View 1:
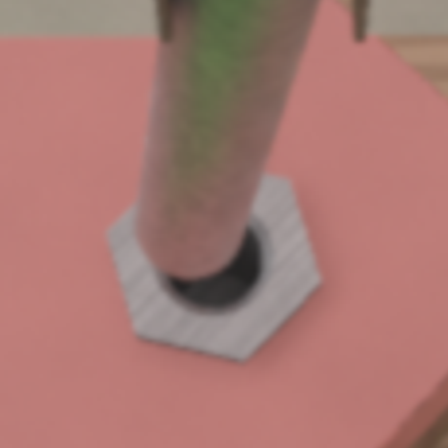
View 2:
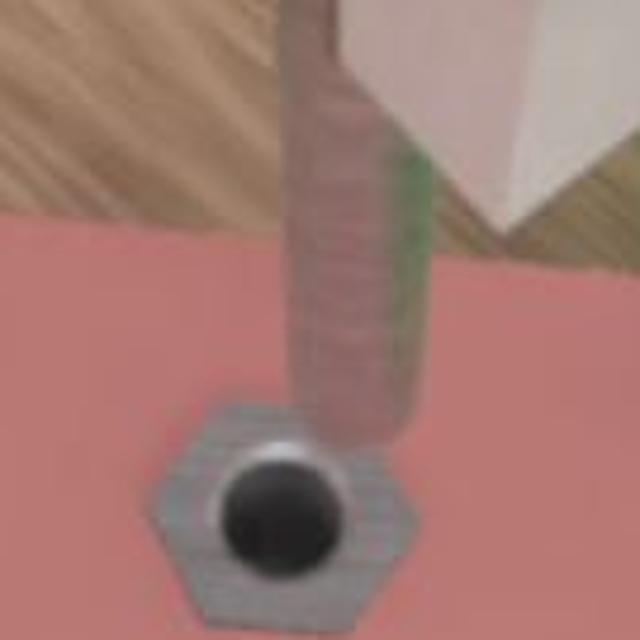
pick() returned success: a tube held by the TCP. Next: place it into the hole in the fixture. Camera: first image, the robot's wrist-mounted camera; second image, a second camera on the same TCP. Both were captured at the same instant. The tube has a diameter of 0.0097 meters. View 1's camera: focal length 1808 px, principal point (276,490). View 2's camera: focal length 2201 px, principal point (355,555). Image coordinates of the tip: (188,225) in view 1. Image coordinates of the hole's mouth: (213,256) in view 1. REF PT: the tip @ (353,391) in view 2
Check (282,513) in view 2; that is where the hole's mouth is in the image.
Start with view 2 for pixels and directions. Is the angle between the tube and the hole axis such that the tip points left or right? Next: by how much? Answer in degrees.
5 degrees right

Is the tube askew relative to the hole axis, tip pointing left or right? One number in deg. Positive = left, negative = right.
-5

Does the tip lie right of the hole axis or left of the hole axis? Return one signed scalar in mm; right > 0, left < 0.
3

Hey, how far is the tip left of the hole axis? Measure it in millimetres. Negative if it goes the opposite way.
-3

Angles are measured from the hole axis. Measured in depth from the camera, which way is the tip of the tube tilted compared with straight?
Toward the camera

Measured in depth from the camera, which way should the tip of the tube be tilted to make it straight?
Away from the camera

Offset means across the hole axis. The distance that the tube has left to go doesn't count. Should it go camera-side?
Yes.

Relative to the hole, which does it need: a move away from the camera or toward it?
toward
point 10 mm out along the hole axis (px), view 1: (210,227)
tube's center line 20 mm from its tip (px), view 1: (206,148)
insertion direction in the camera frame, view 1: [0.00, 0.15, 0.99]
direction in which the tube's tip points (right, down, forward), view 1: [-0.12, 0.16, 0.98]
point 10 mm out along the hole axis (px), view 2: (290,467)
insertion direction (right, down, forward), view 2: [-0.09, 0.33, 0.94]
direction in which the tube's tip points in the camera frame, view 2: [-0.01, 0.41, 0.91]
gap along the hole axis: 22 mm
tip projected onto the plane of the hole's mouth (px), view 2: (328,501)
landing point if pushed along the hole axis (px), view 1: (198,291)
